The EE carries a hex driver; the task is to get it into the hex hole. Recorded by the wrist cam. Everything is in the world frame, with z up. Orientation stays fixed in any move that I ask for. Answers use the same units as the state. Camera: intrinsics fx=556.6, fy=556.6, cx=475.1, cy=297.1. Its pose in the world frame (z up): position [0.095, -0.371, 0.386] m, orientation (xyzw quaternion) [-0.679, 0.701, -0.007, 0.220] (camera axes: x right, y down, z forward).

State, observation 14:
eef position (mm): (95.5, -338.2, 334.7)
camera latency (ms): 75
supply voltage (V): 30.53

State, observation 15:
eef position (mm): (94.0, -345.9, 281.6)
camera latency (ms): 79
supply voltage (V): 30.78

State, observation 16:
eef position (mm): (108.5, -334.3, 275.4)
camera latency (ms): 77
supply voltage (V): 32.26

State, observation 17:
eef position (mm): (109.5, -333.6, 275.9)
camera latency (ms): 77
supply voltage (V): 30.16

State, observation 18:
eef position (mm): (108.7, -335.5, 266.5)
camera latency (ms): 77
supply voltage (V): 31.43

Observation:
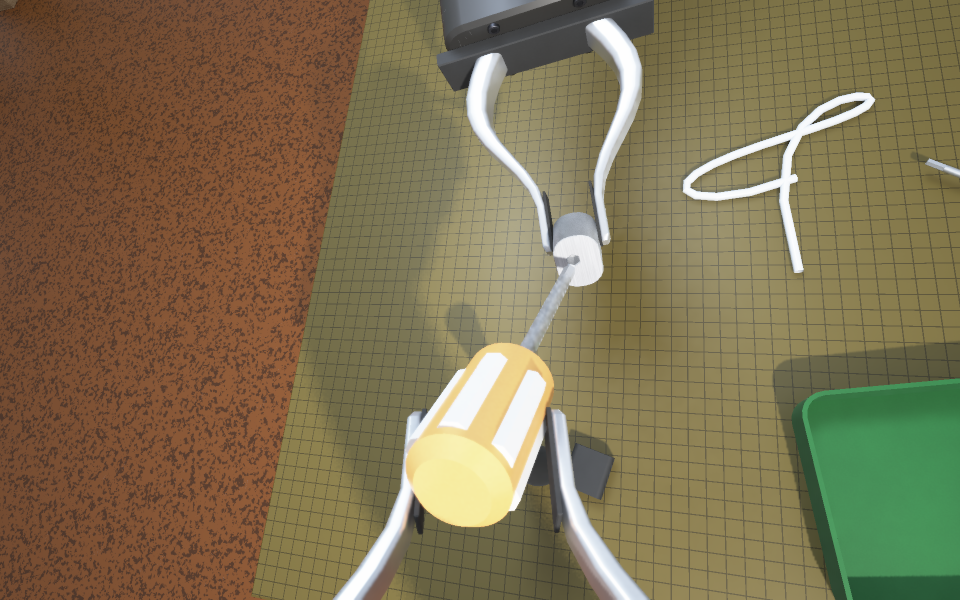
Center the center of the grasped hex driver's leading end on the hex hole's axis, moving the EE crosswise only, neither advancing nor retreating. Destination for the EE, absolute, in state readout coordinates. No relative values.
(108.8, -336.9, 266.5)

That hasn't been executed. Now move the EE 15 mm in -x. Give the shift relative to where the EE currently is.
(-15.0, 0.0, 0.0)
